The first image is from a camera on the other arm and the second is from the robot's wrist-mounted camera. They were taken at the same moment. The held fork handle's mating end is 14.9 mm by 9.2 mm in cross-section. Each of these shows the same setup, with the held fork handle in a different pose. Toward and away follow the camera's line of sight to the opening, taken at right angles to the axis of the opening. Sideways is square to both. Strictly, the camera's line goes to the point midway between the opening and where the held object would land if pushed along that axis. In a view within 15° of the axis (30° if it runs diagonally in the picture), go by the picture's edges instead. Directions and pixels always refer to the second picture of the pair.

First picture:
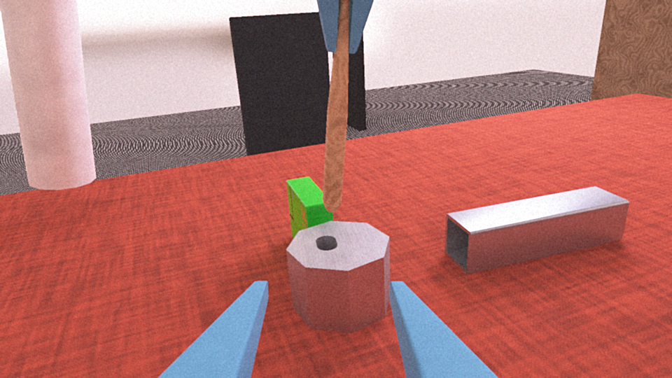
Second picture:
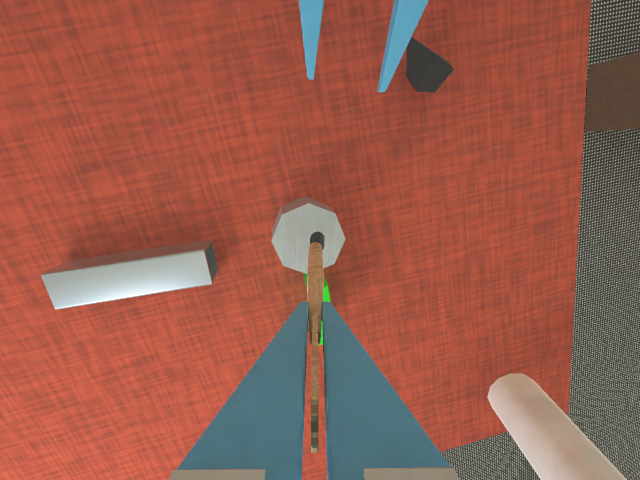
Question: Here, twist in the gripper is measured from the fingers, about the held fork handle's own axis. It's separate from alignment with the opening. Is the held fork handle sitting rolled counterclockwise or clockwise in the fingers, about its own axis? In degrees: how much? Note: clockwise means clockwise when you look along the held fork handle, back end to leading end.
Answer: 0 deg
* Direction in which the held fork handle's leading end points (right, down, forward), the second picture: [-0.01, -0.29, 0.96]
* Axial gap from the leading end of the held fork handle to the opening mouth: 20 mm

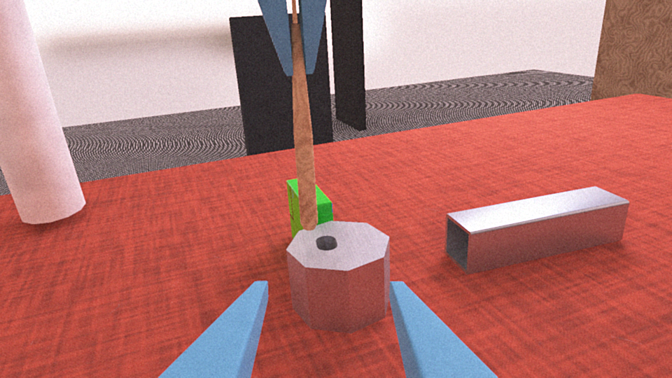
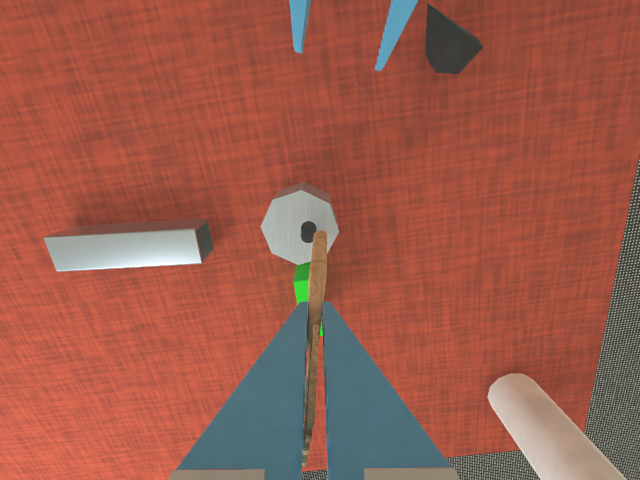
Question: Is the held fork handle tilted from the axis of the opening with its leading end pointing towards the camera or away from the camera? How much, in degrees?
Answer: 4 deg towards
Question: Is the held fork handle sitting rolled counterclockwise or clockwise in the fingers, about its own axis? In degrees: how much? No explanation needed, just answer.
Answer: 7 deg clockwise
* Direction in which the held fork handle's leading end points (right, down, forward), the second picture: [0.03, -0.40, 0.91]
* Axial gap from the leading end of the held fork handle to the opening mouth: 11 mm

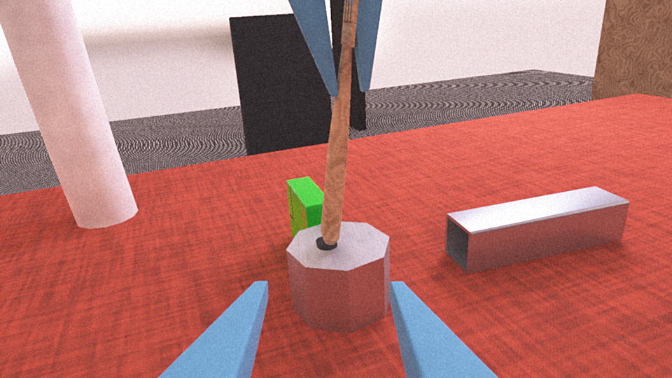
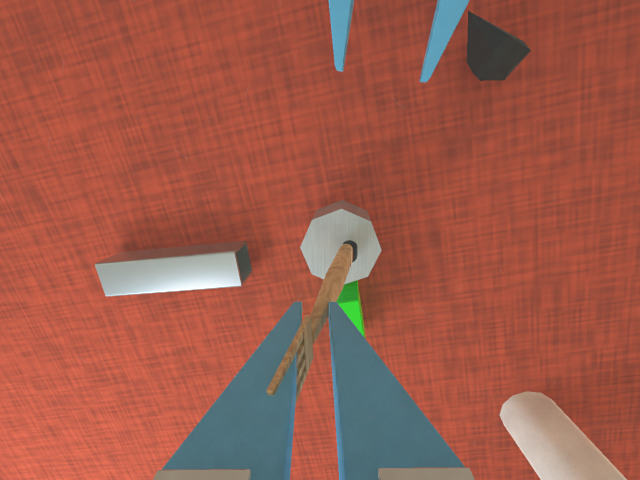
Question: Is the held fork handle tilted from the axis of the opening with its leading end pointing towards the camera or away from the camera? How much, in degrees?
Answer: 1 deg away
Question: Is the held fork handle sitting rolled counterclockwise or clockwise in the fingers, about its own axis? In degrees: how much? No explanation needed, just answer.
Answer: 3 deg counterclockwise
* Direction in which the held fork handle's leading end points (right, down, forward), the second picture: [0.22, -0.28, 0.93]
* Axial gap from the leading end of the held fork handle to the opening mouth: 1 mm

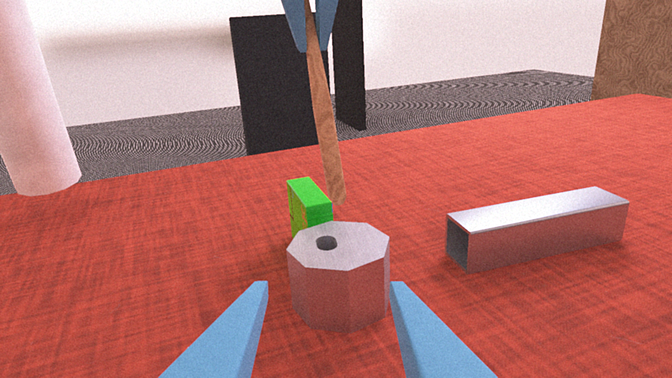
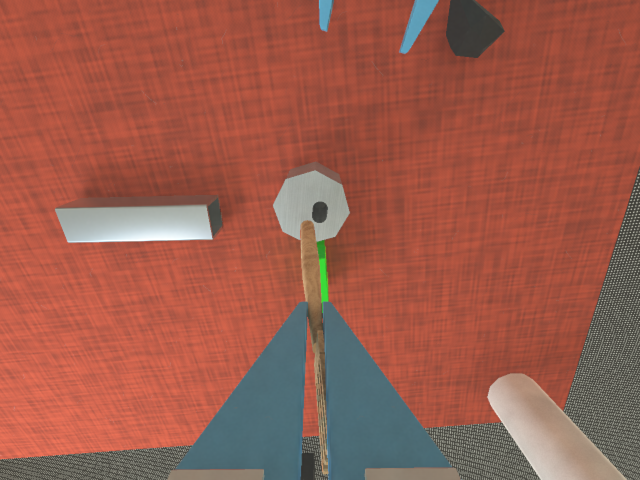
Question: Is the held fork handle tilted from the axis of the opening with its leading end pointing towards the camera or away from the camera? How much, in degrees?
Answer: 5 deg towards
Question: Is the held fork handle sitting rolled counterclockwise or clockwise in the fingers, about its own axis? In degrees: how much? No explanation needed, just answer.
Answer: 4 deg clockwise
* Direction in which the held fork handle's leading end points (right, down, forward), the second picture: [-0.08, -0.49, 0.87]
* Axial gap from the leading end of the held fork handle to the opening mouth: 21 mm

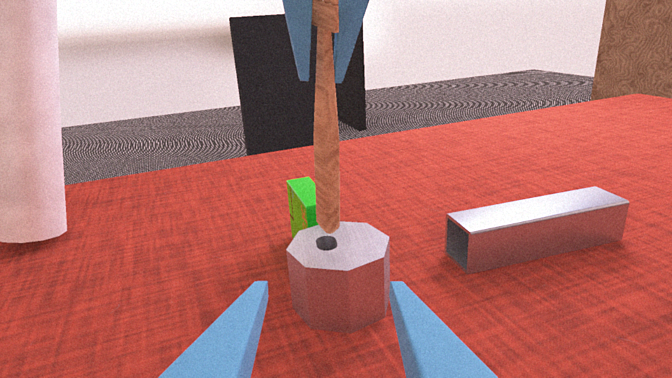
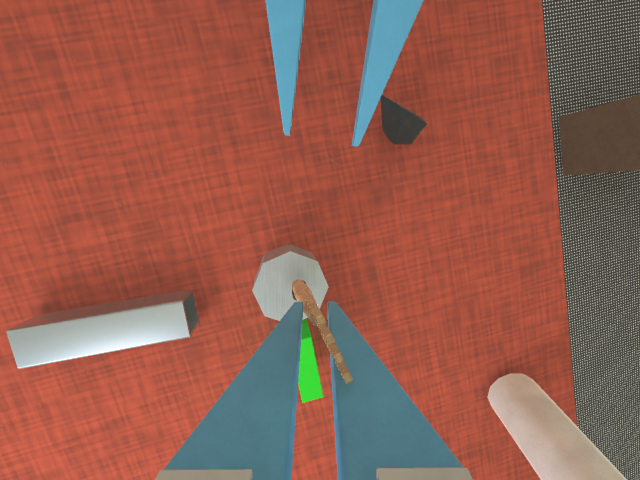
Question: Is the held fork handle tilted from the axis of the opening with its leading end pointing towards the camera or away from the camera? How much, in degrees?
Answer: 11 deg away
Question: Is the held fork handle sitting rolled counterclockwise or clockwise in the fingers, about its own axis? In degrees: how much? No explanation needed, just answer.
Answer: 25 deg counterclockwise
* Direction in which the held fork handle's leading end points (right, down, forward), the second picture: [-0.13, 0.05, 0.99]
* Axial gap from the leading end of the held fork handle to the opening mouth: 11 mm
